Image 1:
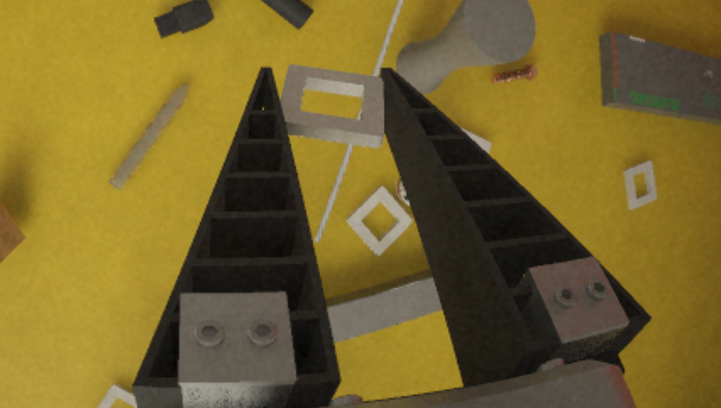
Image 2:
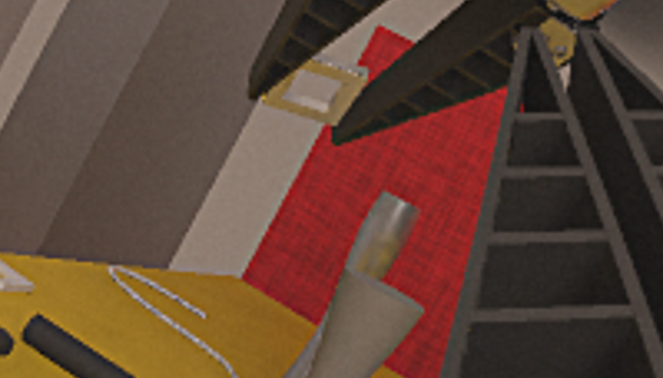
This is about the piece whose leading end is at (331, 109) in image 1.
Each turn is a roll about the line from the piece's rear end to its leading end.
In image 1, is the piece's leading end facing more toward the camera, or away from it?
away
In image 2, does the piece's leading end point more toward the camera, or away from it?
toward
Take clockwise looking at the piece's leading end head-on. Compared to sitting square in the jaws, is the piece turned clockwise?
no
